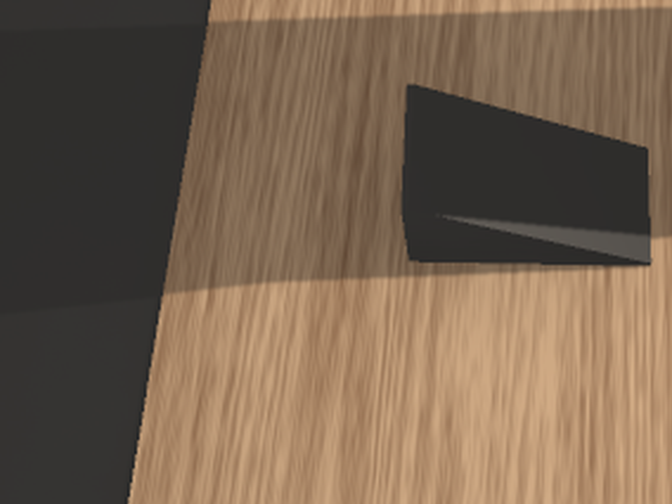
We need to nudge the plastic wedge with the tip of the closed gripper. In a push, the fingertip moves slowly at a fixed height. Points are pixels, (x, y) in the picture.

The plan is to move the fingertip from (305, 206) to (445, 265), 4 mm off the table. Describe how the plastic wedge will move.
It slides, and turns counterclockwise by about 40° (seen from above).
